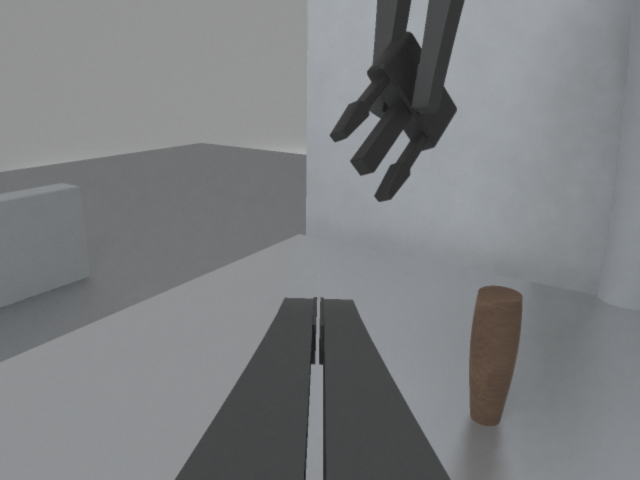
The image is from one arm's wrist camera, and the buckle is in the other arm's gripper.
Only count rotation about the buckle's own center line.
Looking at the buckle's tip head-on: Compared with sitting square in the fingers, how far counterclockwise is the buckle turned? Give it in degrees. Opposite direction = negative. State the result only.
13
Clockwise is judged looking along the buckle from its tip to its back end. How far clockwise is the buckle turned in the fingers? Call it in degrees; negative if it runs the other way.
-13
